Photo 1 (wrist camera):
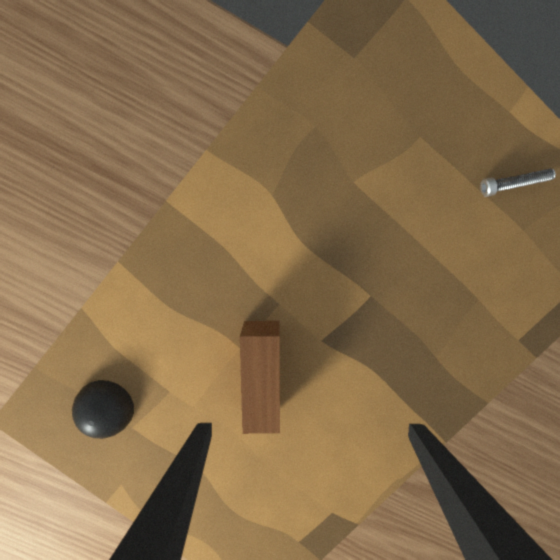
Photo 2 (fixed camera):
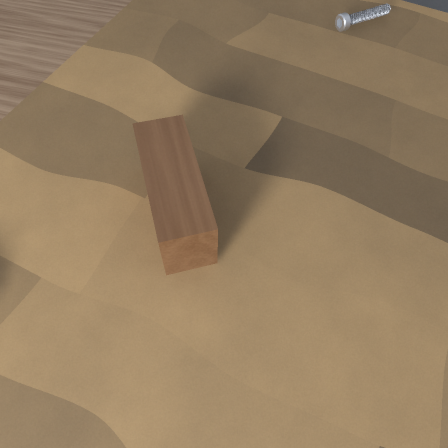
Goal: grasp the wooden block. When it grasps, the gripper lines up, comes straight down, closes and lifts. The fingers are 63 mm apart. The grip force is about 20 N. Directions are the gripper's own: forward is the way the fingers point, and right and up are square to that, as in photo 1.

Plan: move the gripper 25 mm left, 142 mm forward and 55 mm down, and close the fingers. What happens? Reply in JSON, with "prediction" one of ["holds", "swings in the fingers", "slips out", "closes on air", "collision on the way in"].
{"prediction": "holds"}

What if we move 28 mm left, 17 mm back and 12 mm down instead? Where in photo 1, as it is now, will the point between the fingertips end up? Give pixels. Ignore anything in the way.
(216, 498)

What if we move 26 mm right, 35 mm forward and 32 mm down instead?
(364, 449)
